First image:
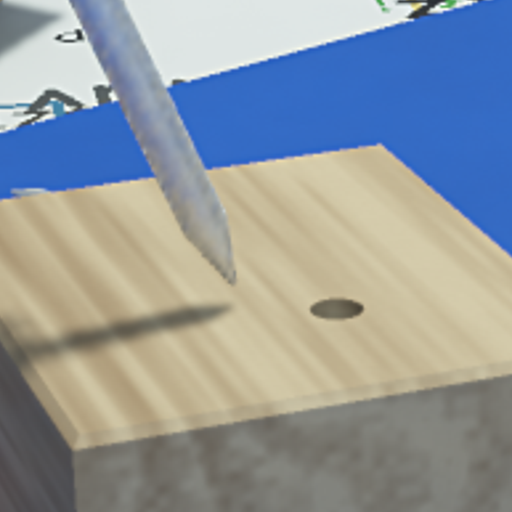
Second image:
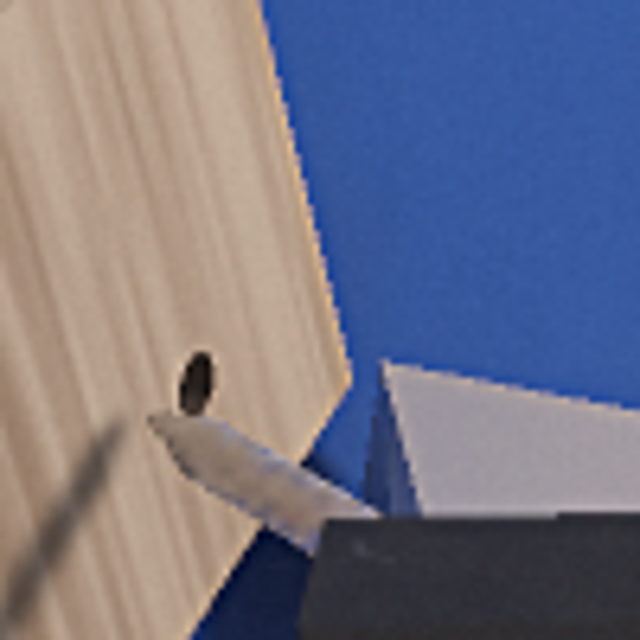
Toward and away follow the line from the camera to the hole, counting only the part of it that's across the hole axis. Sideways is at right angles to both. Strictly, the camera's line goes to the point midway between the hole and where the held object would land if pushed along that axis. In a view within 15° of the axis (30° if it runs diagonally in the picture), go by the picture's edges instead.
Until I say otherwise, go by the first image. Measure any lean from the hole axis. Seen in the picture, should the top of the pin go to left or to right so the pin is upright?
right
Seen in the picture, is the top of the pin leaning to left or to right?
left
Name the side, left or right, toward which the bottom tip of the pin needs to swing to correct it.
left
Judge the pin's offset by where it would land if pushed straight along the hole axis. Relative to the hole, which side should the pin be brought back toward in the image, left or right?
Right
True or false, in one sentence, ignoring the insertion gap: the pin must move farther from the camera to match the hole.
False, it must not move farther from the camera.
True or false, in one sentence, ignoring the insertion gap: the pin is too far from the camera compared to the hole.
True, it is too far from the camera.
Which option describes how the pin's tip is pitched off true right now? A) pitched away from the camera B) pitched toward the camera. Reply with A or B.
A
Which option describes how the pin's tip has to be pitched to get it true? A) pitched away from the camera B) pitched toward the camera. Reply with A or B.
B
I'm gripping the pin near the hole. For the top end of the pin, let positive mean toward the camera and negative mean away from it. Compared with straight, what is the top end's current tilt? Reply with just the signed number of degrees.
4.4
